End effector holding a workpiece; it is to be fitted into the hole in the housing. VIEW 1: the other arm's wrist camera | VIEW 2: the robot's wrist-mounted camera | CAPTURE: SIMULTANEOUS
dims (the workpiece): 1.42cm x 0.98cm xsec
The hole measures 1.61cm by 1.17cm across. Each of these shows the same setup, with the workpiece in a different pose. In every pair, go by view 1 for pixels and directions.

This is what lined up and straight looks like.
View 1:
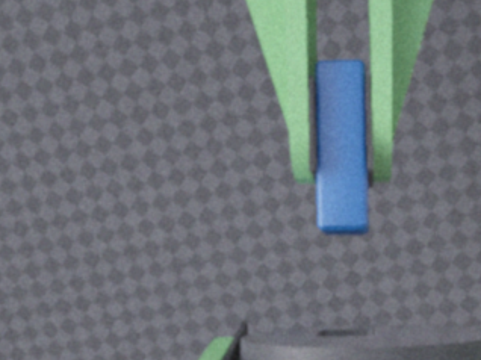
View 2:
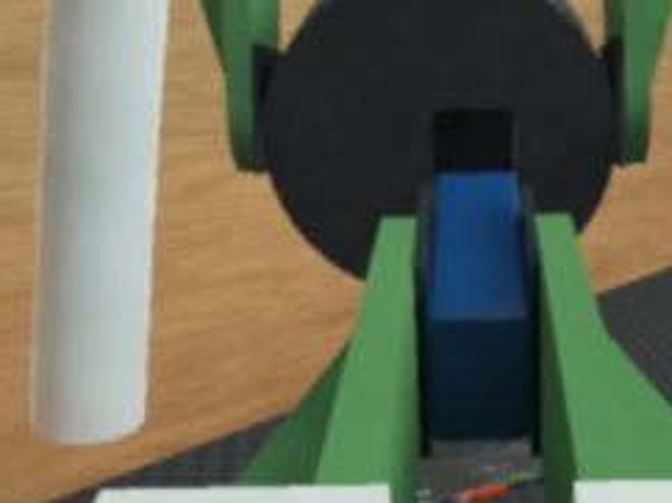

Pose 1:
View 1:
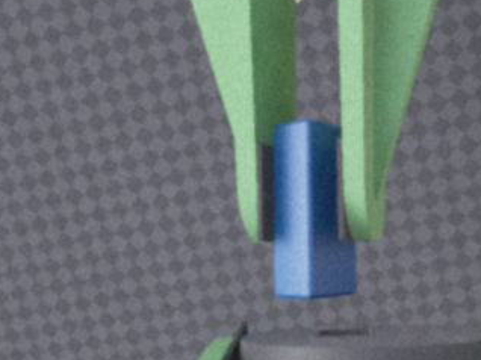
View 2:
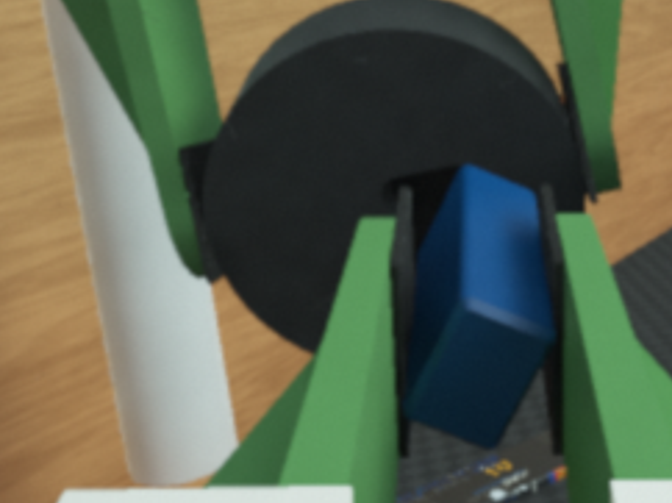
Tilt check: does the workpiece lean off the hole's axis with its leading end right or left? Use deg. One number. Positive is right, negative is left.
0
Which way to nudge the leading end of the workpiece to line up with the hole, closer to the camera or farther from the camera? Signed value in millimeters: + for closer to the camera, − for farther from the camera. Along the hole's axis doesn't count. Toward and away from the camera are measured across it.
-2.6
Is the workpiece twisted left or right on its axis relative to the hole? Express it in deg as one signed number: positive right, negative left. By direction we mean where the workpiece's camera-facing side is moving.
-37
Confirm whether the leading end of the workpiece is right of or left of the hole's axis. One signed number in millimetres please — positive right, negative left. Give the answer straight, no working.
-5.7
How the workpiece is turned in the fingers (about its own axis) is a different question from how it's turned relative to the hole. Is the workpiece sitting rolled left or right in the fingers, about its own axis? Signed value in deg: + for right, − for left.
-26
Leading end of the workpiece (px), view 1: x=316, y=296
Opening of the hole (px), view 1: x=346, y=332
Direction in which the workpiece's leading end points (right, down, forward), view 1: [0.01, 1.00, 0.00]

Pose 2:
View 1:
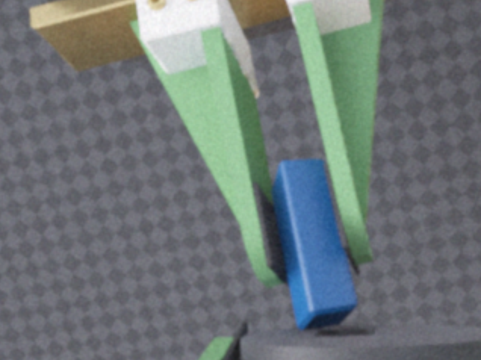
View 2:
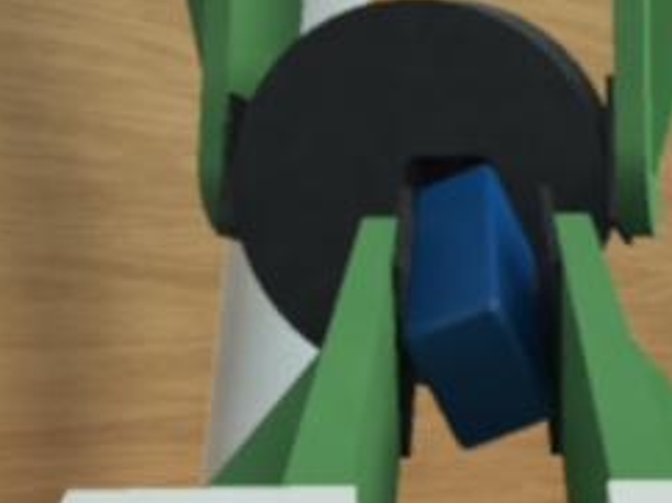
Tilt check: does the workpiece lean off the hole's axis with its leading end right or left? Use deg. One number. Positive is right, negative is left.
11
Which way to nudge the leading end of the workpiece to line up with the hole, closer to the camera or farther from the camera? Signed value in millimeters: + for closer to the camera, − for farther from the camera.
0.4
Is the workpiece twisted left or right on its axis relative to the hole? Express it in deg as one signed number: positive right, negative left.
19
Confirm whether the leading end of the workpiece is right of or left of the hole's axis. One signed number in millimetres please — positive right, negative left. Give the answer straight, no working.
-3.7
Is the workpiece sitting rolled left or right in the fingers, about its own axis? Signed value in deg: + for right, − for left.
23
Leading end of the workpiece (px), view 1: x=327, y=320
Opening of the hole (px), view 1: x=346, y=332
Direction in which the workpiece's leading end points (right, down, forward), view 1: [0.23, 0.93, -0.30]
